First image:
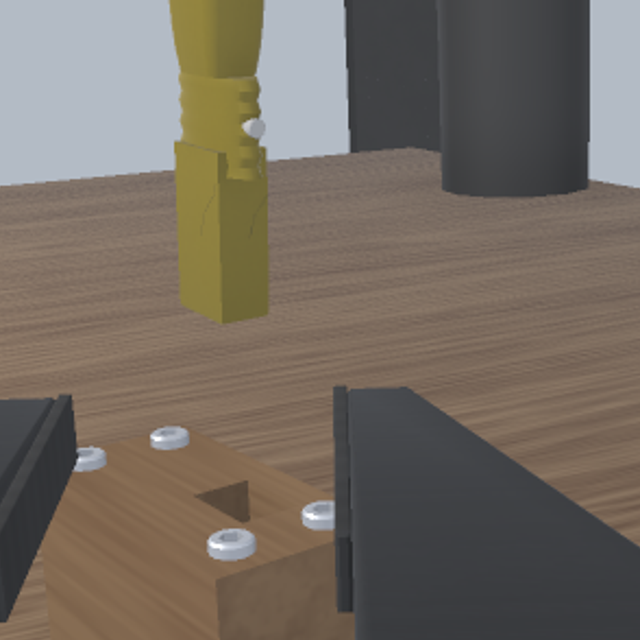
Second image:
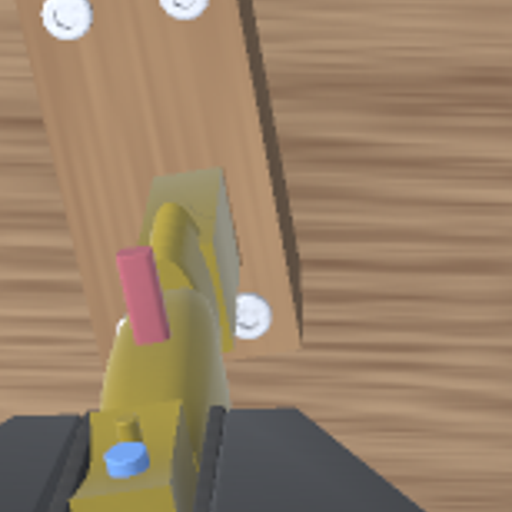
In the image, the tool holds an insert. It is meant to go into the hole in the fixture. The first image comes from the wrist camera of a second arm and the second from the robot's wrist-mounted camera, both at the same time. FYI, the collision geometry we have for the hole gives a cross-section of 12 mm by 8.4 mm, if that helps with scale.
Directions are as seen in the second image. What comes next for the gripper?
Swing the insert's back end 4° nearer to the camera, pivoting on its leading end. Move the insert 0.0075 m further from the camera. Then guide it straight in.
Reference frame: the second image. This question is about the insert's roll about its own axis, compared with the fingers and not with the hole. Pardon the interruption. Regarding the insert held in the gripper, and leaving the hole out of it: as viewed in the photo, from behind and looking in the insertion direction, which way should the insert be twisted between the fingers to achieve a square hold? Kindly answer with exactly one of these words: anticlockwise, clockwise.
clockwise
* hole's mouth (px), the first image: [245, 500]
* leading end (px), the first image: [224, 310]
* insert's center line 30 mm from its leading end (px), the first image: [217, 70]
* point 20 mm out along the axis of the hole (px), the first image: [236, 347]
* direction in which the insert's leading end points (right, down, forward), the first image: [0.00, 0.95, 0.30]
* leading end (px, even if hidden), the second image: [197, 219]
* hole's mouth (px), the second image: [197, 223]
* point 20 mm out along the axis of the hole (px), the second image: [186, 278]
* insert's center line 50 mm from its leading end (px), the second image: [162, 465]
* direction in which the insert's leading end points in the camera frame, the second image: [-0.01, -0.42, 0.91]
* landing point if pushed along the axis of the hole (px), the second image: [209, 161]
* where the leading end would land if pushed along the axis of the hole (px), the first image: [234, 480]
